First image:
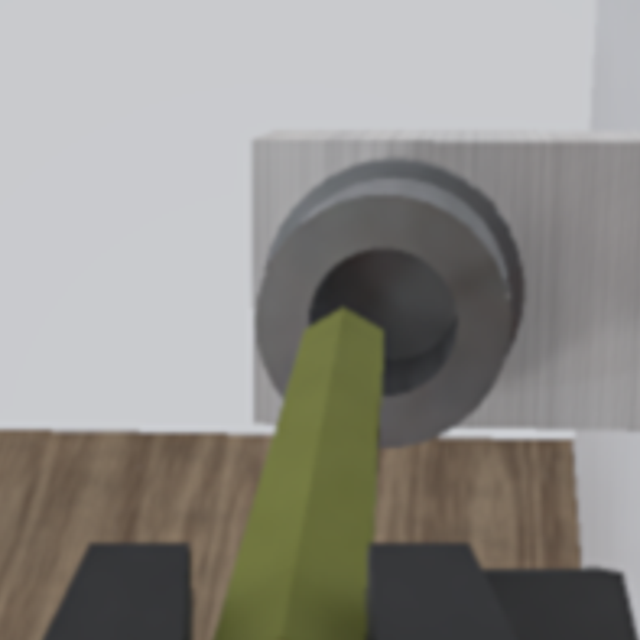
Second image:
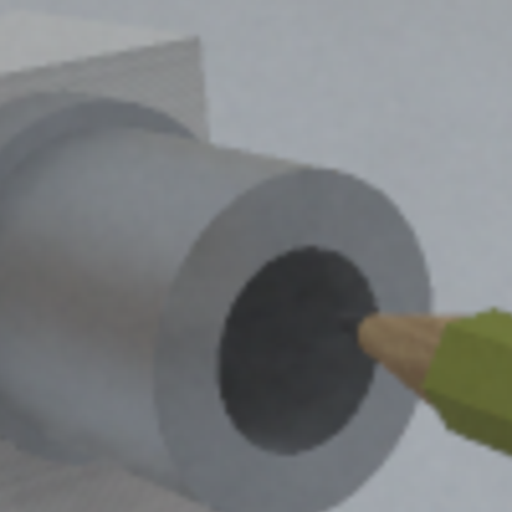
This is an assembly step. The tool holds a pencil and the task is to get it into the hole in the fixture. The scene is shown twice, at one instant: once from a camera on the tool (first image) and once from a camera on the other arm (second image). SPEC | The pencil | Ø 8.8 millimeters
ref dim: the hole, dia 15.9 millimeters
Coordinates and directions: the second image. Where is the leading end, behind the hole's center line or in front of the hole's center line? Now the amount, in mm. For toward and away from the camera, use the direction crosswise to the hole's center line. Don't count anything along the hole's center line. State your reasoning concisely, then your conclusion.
Leading end at (342, 321), hole at (301, 352)
Gap along the axis ≈ 5.1 mm
Pushed straight in, it lands at (297, 308)
Its miss has a component of 16.6 px toward the viewer
Scale that way ≈ 10.07 px/mm
Offset = 16.6 / 10.07 = 1.6 mm
=> 1.6 mm in front

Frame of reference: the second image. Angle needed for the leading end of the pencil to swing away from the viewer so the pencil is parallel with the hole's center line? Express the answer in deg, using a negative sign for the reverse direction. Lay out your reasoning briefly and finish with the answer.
Leading end at (342, 321)
10 mm back along its center line: (434, 356)
If it were straight, that would be at (436, 350)
The difference has a component of 0.2 px toward the viewer
At about 10.21 px/mm, that's 0.2 / 10.21 = 0.0 mm
Its back end leans asin(0.0 / 10) = 0° that way
=> 0
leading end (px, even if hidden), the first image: (347, 329)
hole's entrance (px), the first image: (382, 323)
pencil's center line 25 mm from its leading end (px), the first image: (340, 373)
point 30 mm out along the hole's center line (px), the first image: (367, 367)
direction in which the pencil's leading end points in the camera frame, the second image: [-0.64, -0.35, 0.69]
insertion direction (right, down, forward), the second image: [-0.65, -0.31, 0.69]
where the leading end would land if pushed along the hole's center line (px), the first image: (350, 323)

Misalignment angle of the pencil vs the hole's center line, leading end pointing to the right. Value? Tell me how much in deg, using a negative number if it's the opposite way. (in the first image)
-2

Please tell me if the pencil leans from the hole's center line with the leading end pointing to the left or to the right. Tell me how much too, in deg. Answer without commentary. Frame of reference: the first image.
2° left
